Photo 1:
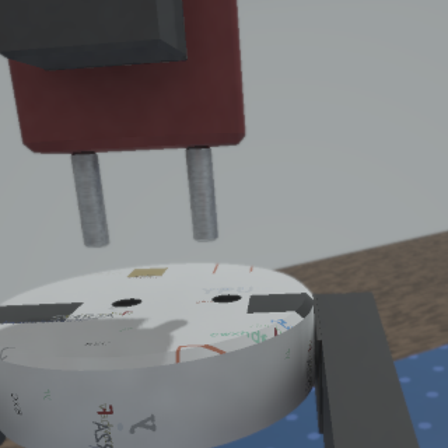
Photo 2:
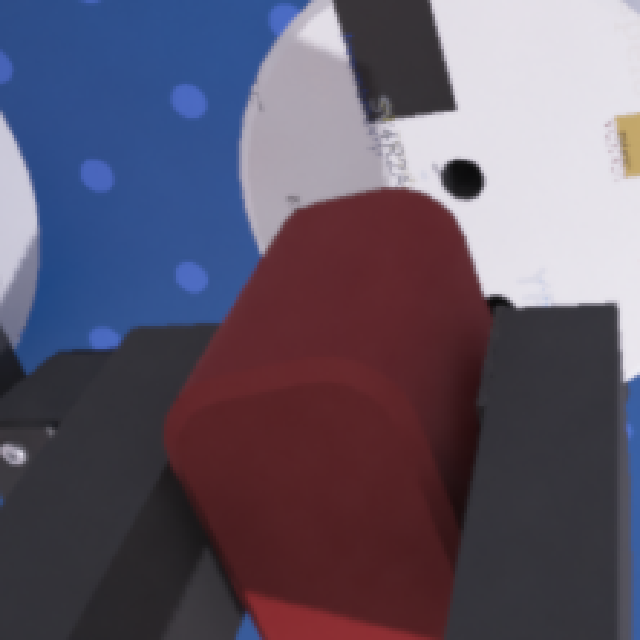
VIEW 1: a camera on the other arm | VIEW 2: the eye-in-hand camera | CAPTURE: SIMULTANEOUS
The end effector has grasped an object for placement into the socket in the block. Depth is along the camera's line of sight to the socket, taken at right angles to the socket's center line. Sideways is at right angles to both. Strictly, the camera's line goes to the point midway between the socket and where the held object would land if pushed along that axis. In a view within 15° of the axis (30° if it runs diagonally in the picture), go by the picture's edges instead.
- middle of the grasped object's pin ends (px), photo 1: (152, 243)
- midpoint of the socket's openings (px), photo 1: (176, 300)
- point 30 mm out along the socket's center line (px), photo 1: (156, 131)
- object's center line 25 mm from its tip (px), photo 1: (133, 88)
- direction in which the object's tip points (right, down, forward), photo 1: [0.05, 0.95, 0.31]
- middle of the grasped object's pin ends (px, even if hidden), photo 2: (424, 277)
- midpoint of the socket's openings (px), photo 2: (480, 248)
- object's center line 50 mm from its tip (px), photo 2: (346, 524)
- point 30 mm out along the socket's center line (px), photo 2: (436, 363)
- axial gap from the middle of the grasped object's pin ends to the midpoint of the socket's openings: 11.8 mm
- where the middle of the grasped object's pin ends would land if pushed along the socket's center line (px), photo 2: (442, 237)
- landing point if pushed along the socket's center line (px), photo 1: (160, 308)

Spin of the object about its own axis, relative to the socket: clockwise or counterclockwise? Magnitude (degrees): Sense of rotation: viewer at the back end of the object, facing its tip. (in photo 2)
counterclockwise, 3 degrees

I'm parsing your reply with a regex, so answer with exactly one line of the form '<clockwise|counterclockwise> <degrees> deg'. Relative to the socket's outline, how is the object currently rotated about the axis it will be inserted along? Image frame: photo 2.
counterclockwise 3 deg

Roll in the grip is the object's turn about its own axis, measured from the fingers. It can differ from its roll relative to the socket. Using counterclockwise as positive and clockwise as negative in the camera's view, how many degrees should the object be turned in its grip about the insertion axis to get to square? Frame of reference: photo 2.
-9°

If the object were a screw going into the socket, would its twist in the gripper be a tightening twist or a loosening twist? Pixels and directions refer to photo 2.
It would be a loosening twist of 9 degrees.

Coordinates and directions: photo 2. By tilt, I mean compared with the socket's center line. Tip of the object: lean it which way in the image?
Right

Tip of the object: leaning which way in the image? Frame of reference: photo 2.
Left

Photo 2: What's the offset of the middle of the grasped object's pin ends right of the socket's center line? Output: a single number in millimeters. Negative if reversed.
-5.0

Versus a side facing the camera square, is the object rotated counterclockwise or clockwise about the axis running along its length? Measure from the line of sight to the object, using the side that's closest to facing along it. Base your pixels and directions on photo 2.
counterclockwise

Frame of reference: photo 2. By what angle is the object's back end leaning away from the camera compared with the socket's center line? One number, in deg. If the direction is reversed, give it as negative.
-2

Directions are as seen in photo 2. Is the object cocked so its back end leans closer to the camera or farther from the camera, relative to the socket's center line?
closer
